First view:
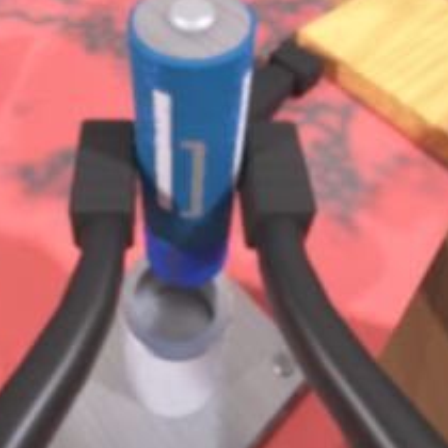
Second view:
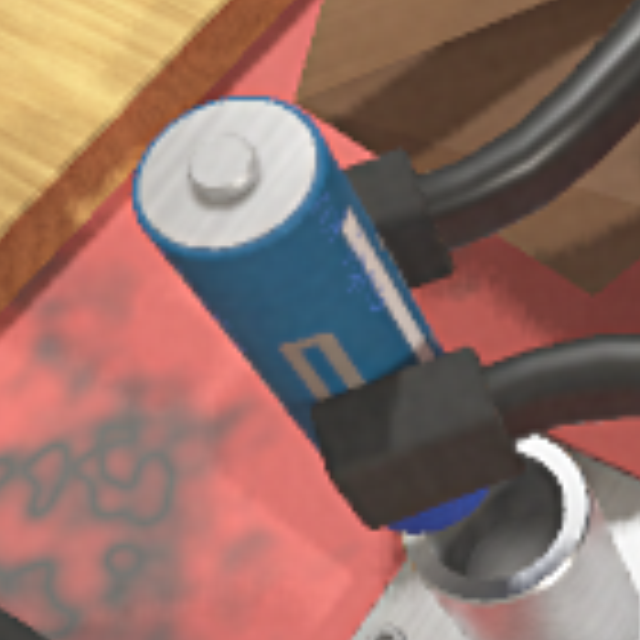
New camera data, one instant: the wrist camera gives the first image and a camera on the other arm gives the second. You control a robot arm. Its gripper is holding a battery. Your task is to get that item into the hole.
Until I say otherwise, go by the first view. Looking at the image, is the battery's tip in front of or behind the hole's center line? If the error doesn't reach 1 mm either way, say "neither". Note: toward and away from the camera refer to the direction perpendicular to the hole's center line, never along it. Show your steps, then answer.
The first view: tip at [186, 245], hole at [176, 296]
The second view: tip at [426, 469], hole at [495, 513]
Let g be the gap along the axis, d the offset away from the first view's camera, and s the offset to the right in the first view
s ≈ 1.3 mm
In the first view it looks 7.8 mm out along the axis: 0.39 g + 0.92 d - 0.01 s = 7.8
In the second view it looks -3.5 mm across the axis (right is positive): -0.96 d + 0.27 s = -3.5
Solving: g = 10.6 mm, d = 4.0 mm
So: behind
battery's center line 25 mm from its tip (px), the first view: [188, 156]
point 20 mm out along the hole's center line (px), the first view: [179, 239]
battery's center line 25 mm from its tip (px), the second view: [342, 344]
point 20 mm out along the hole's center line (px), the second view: [441, 424]
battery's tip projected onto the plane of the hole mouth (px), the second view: [455, 514]
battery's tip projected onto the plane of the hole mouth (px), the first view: [184, 274]
